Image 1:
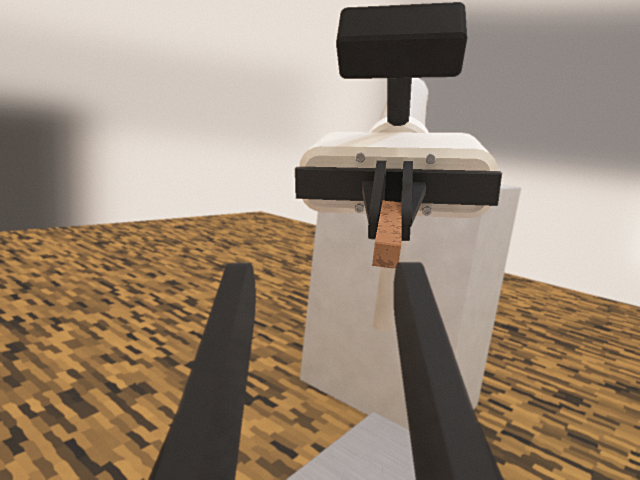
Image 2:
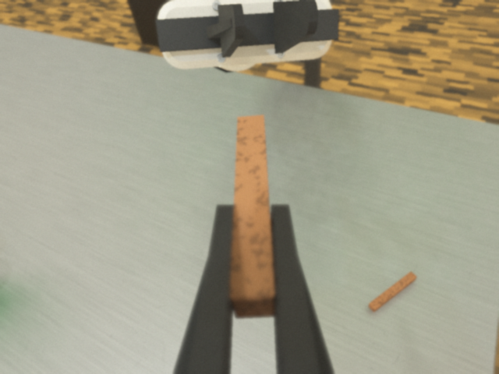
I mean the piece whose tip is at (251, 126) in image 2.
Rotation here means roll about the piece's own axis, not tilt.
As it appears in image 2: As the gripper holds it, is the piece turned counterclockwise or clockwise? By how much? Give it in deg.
counterclockwise, 4.7°

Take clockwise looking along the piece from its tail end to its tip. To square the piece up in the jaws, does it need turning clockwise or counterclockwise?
clockwise

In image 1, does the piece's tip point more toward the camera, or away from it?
toward
